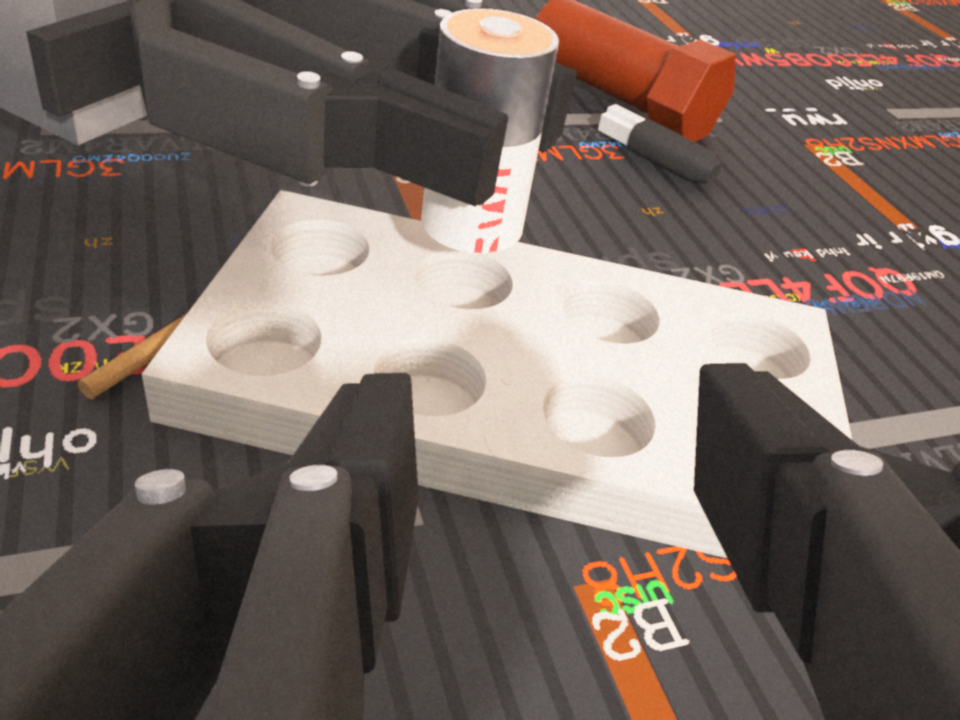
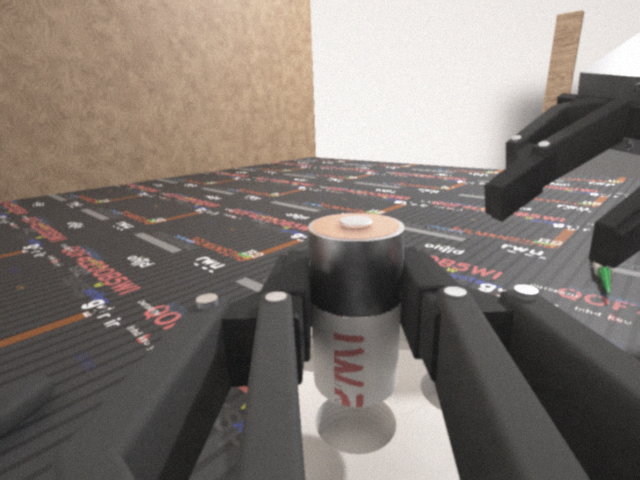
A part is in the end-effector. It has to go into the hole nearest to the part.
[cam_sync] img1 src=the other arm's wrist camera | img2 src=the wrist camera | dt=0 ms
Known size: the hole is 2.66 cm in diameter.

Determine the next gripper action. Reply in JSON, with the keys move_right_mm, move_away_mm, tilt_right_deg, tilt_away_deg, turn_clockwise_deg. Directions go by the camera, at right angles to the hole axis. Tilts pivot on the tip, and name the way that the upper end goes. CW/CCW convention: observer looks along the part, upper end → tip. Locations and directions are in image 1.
{"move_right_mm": 0.2, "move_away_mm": -0.2, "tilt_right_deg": 0, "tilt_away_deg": 0, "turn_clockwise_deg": 0}
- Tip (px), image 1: (471, 224)
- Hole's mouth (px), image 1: (464, 278)
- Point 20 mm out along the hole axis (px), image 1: (474, 215)
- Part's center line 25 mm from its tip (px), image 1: (484, 135)
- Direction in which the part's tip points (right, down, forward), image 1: [-0.13, 0.74, 0.66]
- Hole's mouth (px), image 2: (355, 420)
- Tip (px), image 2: (355, 377)
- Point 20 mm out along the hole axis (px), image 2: (355, 369)
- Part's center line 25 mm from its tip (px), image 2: (355, 306)
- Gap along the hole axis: 17.0 mm
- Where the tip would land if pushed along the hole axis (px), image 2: (355, 420)
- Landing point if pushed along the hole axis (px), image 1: (463, 278)
